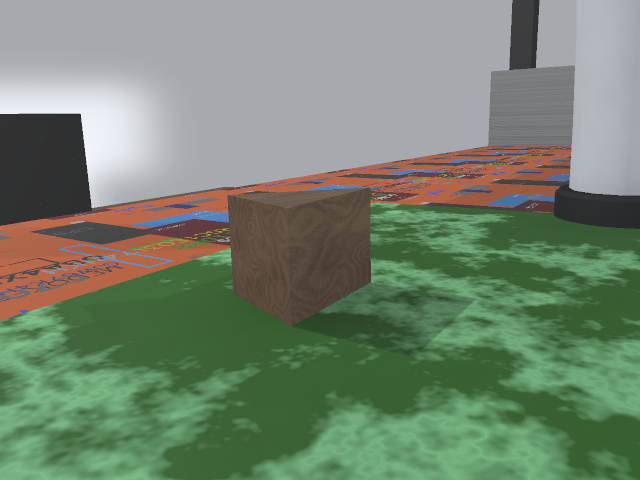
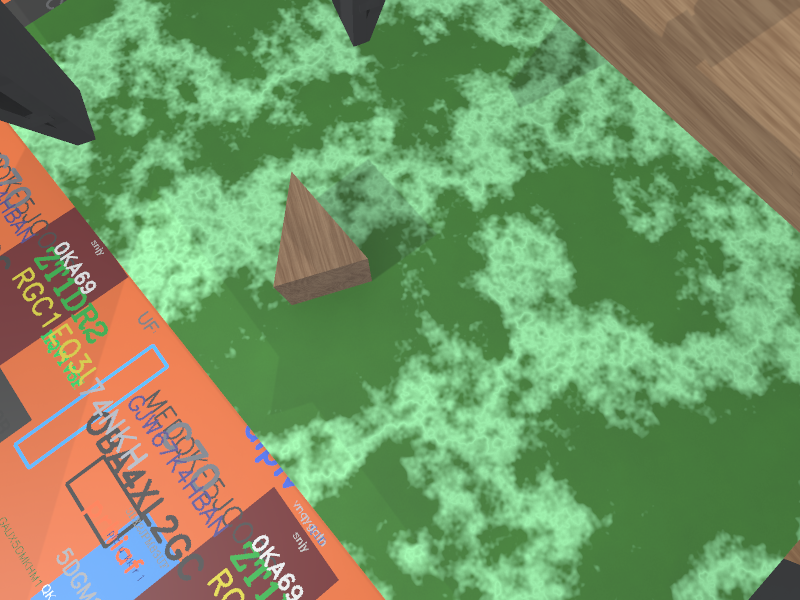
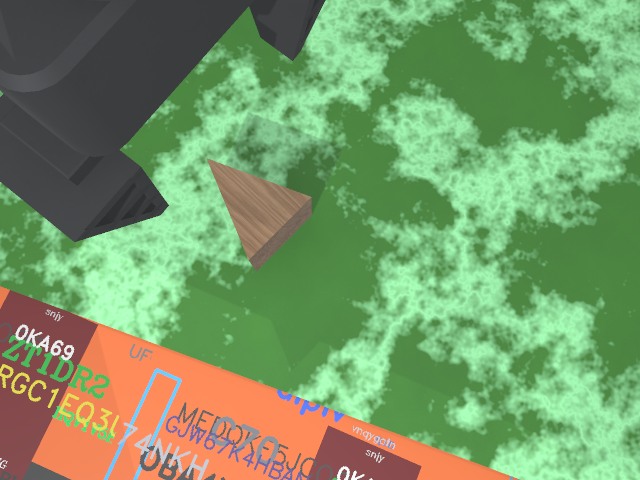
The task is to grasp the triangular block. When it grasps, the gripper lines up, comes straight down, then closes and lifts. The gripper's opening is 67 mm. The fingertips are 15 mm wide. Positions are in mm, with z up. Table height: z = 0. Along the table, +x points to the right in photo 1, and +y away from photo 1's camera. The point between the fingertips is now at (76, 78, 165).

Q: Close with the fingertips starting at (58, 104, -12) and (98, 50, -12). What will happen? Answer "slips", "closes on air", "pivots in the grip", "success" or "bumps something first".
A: bumps something first
